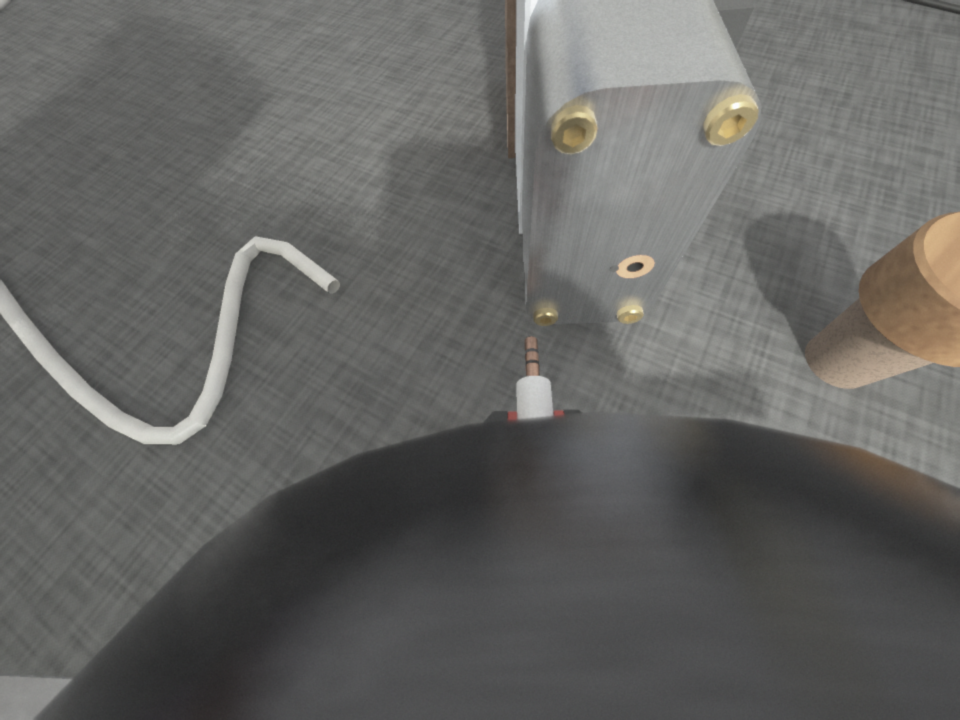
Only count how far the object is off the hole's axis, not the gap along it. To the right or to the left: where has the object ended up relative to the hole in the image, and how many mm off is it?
To the left, 26.8 mm

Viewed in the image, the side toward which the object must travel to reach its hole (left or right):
Right

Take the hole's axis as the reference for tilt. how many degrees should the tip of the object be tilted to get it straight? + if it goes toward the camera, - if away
+8°

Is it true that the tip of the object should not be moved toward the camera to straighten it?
No

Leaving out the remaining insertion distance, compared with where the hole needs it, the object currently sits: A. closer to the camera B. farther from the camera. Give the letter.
B
